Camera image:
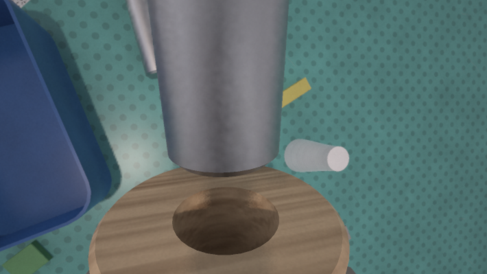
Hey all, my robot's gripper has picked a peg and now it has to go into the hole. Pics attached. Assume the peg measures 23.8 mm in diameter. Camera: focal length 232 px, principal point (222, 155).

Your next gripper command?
It's lined up and straight, so guide it straight in.
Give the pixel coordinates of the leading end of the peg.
(223, 156)
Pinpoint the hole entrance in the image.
(225, 214)
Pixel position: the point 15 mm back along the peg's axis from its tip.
(221, 85)
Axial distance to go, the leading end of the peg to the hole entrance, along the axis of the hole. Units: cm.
1.56 cm
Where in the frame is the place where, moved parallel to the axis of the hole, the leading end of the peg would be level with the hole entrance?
(225, 214)
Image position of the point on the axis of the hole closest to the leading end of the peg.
(223, 156)
